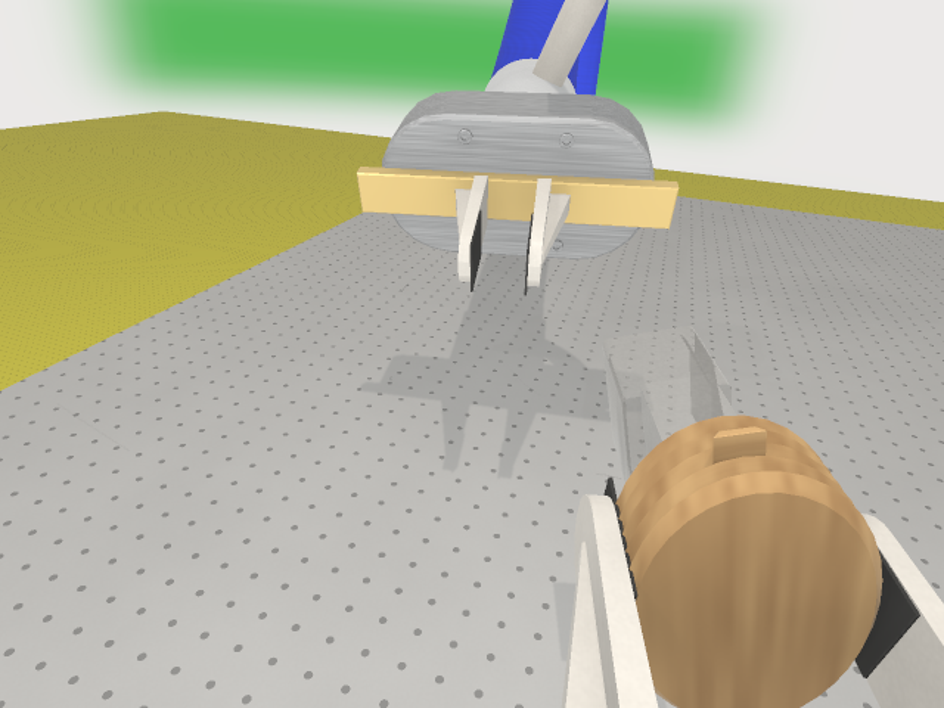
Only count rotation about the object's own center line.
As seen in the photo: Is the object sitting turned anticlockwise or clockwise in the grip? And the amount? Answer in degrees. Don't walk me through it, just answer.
anticlockwise, 15°
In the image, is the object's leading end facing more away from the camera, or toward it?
away
